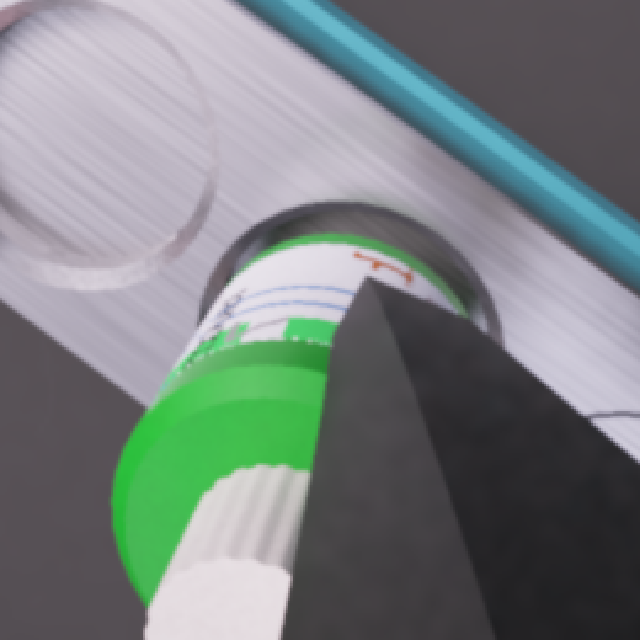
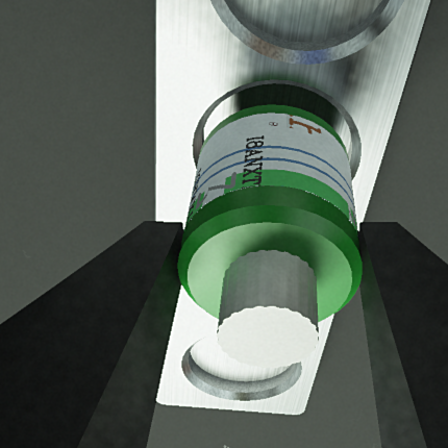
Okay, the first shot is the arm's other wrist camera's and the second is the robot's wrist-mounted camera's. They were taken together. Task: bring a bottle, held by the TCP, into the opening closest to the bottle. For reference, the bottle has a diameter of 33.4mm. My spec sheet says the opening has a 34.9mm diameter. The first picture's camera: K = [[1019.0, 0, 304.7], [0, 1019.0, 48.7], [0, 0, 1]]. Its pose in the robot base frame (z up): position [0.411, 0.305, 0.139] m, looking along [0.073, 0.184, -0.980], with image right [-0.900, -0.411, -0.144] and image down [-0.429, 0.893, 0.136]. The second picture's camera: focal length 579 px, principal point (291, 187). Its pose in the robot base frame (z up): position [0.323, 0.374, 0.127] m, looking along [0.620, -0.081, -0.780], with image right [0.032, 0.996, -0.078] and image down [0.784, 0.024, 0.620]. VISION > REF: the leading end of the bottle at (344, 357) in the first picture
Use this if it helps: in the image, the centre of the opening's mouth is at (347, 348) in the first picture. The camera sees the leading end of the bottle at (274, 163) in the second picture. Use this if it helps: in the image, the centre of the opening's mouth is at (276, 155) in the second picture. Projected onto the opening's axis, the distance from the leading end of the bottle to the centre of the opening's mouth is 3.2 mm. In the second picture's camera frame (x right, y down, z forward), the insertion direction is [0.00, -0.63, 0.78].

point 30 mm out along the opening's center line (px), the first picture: (300, 498)
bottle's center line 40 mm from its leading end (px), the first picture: (268, 589)
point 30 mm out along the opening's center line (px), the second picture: (273, 248)
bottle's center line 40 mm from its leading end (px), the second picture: (269, 304)
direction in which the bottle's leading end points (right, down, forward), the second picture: [0.00, -0.64, 0.77]
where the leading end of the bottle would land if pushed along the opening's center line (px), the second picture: (274, 155)
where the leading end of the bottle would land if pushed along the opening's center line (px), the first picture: (348, 345)
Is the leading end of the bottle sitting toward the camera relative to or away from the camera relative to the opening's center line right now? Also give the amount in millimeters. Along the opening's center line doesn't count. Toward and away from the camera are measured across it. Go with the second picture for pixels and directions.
0 mm
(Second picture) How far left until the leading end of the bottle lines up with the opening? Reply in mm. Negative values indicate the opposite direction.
-1
